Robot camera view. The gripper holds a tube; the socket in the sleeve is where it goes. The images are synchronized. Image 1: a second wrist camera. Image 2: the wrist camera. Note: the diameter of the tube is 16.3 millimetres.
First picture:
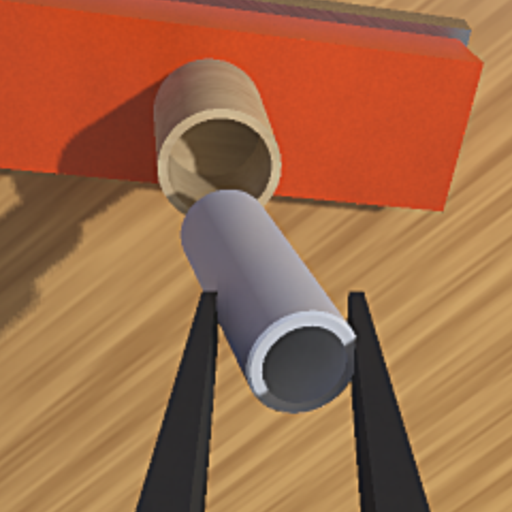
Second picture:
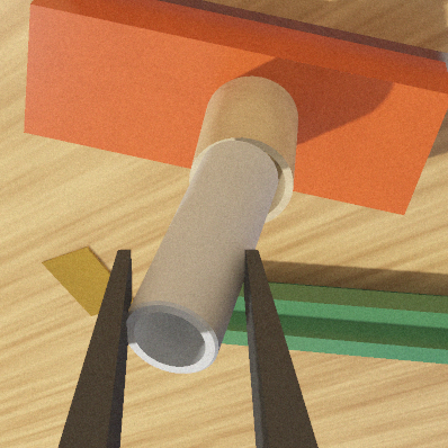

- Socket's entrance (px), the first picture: [219, 168]
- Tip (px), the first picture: [225, 232]
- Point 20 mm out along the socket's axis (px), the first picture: [229, 215]
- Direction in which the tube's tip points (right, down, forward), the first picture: [-0.27, -0.46, 0.85]
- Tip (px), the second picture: [238, 175]
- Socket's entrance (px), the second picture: [240, 183]
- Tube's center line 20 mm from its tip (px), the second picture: [213, 234]
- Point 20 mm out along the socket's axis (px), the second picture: [232, 236]
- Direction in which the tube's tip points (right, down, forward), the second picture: [0.28, -0.64, 0.71]
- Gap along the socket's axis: 9.9 mm
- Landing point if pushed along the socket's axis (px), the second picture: [242, 151]
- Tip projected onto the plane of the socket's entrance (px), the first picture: [220, 209]
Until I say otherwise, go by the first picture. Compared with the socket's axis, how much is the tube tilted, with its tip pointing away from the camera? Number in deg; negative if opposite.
+2
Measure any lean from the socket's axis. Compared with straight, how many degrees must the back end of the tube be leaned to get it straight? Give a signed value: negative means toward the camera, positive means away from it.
+2°
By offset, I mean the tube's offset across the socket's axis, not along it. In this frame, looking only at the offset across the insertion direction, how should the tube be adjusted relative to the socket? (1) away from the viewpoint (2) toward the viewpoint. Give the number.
2
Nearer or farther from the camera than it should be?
farther
